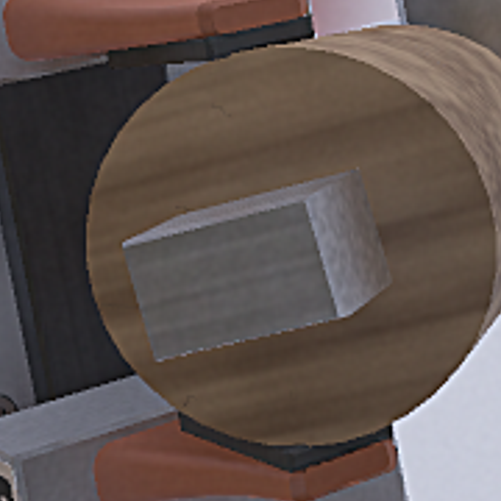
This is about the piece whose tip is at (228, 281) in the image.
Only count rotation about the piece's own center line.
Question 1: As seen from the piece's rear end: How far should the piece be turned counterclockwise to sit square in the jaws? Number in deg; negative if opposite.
5.7
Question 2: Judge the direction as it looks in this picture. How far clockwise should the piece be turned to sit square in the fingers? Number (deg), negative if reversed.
5.7
